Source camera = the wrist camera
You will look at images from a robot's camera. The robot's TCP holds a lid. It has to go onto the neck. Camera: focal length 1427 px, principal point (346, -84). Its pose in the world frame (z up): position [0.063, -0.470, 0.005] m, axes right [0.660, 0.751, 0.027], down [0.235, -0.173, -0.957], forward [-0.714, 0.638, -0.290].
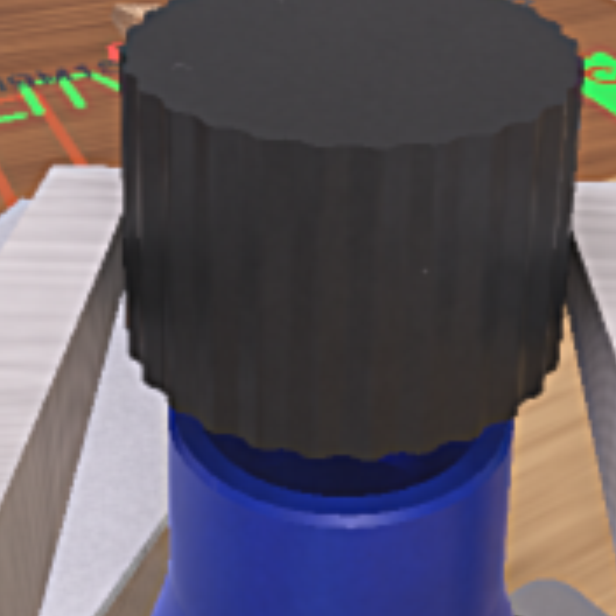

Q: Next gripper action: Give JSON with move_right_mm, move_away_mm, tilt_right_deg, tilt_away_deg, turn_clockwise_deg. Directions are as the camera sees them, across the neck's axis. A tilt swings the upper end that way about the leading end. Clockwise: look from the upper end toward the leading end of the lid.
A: {"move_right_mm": 0.0, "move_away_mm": 0.1, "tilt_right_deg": 0, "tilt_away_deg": 0, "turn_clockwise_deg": 0}
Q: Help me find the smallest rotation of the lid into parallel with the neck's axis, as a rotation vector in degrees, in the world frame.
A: [0, 0, 0]
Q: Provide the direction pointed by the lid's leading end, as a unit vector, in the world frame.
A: [0.00, 0.00, -1.00]
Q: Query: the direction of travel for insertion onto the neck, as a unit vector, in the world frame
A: [0.00, 0.00, -1.00]
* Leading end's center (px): (343, 318)
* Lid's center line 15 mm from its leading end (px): (350, 121)
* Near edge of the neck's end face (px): (337, 515)
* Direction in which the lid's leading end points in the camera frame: [-0.03, 0.96, 0.29]
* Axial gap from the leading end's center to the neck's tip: 6.8 mm
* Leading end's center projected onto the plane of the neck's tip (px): (341, 401)
